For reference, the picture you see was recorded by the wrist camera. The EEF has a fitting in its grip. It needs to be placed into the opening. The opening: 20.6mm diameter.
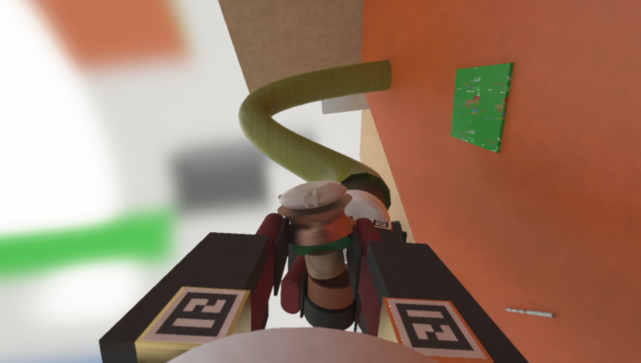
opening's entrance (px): (332, 274)
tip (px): (326, 268)
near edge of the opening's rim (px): (331, 285)
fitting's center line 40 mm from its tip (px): (313, 196)
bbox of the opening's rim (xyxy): [313, 263, 352, 286]
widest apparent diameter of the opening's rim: 39 px
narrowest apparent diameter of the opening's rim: 22 px
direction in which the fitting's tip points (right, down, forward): [0.17, 0.97, 0.18]
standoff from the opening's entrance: 2.4 mm
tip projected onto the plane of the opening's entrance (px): (326, 272)
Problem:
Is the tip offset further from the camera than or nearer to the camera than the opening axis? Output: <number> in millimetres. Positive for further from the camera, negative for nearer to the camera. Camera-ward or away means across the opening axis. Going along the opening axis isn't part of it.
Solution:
0.5
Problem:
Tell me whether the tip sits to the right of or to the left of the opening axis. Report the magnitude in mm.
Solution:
left, 3.3 mm
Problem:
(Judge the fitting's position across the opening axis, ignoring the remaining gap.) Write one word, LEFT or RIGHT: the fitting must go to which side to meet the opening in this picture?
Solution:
RIGHT
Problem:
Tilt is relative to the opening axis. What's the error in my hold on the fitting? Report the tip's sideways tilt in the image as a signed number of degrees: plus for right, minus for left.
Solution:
13.4°
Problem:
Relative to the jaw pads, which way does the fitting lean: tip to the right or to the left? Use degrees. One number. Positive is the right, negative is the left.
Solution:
12.9
